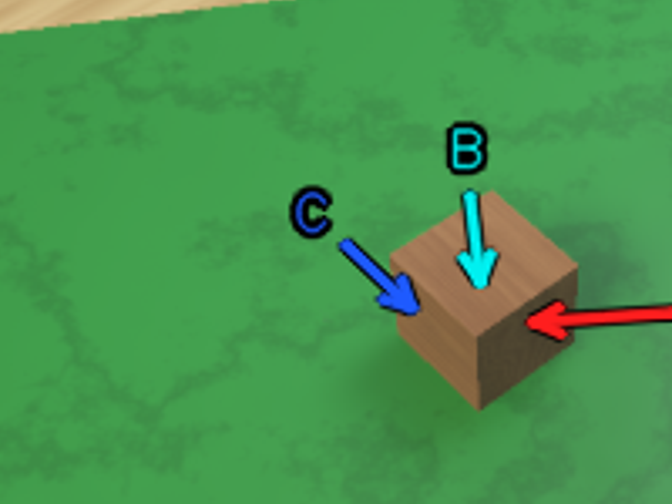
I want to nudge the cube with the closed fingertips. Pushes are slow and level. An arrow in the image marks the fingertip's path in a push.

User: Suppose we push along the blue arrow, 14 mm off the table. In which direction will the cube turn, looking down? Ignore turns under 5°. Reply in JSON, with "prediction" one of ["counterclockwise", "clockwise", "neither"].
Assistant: {"prediction": "counterclockwise"}
